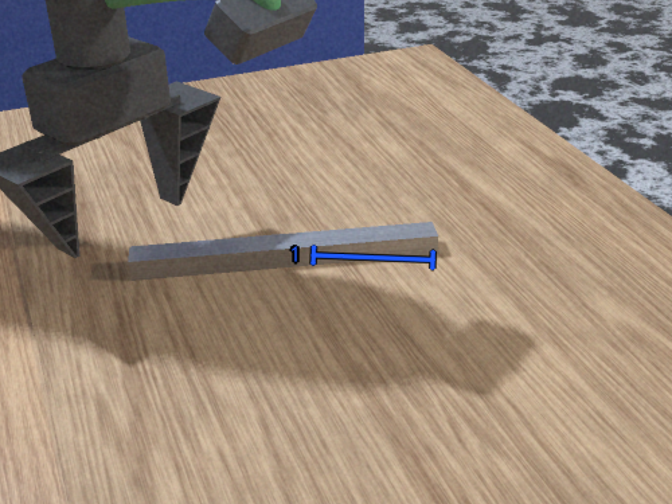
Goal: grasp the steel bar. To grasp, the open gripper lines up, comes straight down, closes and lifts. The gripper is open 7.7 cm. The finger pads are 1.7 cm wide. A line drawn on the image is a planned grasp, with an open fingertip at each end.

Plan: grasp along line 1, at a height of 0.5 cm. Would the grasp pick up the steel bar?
No
